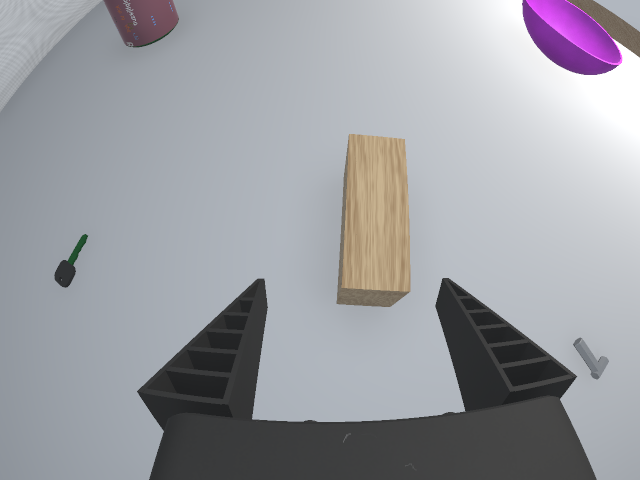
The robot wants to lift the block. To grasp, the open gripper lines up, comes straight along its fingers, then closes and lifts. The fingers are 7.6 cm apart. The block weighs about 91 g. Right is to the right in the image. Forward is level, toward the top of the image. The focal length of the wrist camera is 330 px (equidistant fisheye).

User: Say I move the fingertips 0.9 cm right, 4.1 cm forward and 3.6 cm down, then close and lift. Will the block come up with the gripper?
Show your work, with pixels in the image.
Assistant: Open fingertips: [294, 233] and [424, 234]
Their height above the table: 2.9 cm
Way in: clear.
The fingers overlap it by 4.0 cm from their tips.
Width at the pads: 3.3 cm
Once gripped, the pads press on it head-on.
Weight: about 91 g
Center of mass: [371, 222]
The pads can hold that.
Answer: Yes.

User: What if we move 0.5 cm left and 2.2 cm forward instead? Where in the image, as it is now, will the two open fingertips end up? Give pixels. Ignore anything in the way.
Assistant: [257, 244] and [423, 245]

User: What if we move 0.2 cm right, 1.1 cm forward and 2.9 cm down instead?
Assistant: [279, 282] and [423, 282]
